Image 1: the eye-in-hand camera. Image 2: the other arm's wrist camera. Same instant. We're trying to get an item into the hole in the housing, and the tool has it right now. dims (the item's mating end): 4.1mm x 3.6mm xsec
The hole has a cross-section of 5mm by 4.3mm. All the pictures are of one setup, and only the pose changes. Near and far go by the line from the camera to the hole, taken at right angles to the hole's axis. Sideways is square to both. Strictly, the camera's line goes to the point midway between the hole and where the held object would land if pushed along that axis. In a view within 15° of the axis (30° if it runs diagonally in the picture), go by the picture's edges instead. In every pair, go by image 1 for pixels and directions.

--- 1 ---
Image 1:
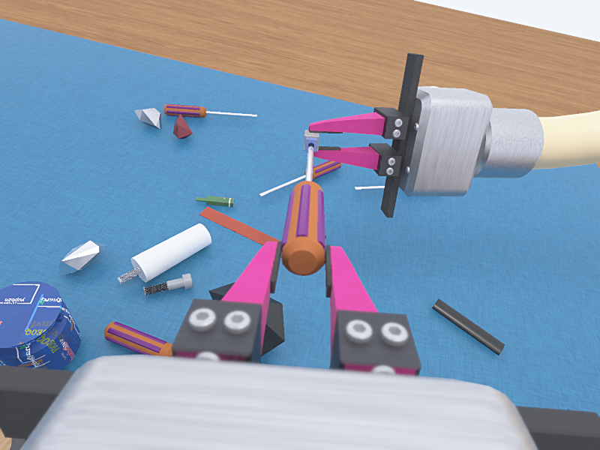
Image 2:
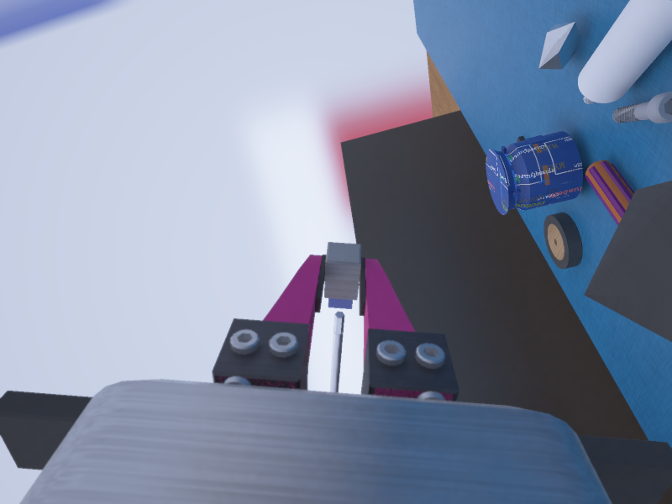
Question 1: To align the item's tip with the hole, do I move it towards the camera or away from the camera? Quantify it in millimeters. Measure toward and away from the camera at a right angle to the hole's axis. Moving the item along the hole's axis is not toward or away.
0 mm

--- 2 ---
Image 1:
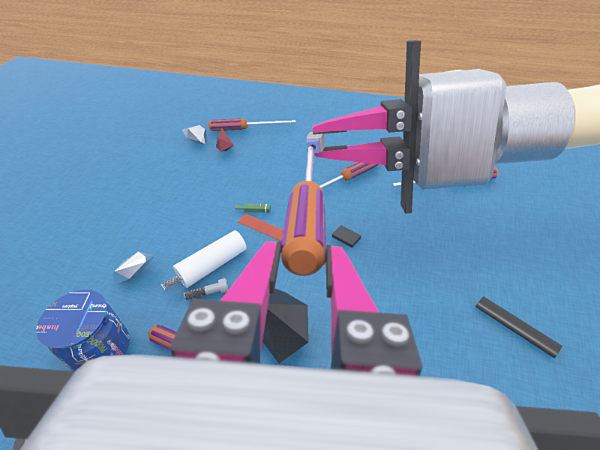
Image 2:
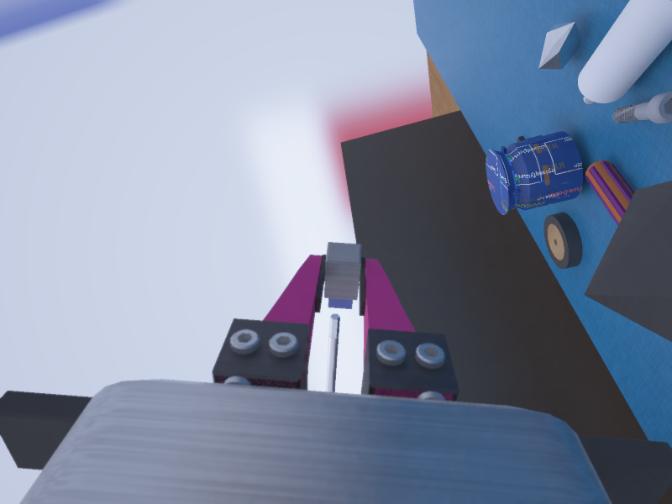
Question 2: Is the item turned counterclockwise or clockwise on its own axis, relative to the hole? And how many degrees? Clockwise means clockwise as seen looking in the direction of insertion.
3 deg clockwise
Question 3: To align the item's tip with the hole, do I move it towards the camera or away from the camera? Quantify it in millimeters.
1 mm away

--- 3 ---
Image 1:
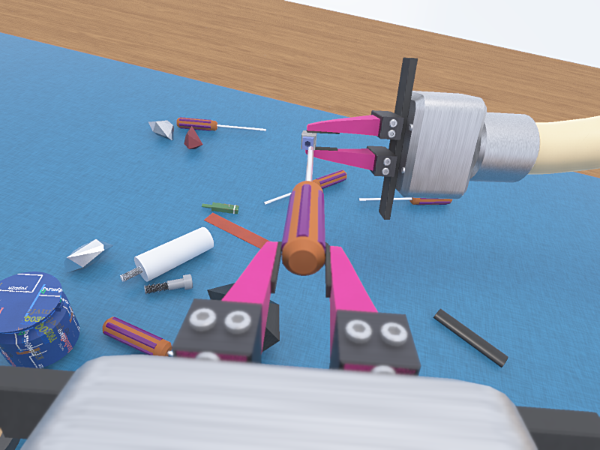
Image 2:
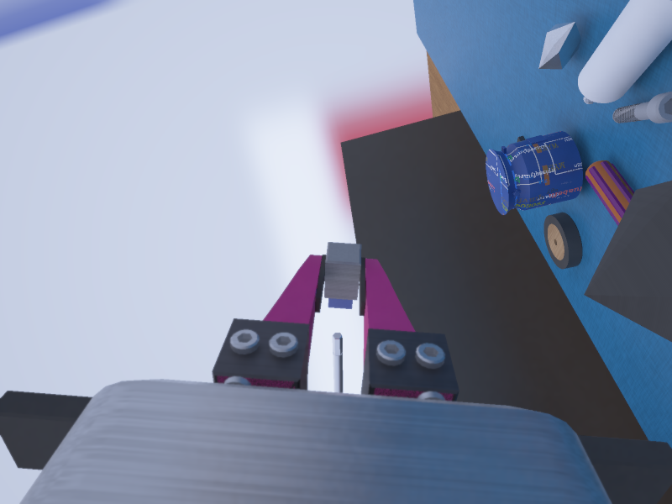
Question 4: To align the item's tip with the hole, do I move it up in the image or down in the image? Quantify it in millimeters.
0 mm
